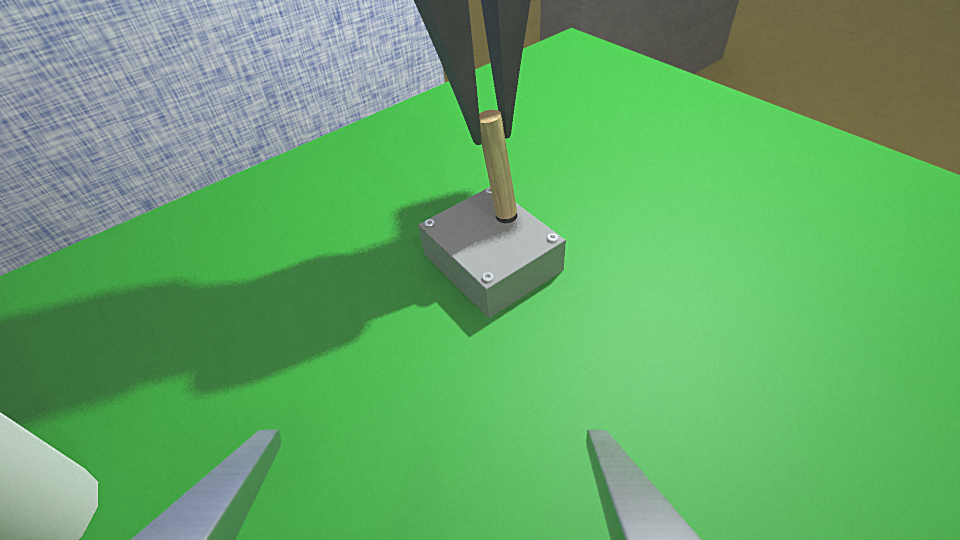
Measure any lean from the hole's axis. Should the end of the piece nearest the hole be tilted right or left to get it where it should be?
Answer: left
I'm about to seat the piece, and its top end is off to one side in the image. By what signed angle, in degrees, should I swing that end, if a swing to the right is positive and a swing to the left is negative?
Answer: 6°
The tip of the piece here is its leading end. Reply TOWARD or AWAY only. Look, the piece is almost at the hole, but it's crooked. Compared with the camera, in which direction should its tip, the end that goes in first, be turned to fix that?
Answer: AWAY
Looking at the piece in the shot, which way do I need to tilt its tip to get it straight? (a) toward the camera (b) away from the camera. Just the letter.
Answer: b
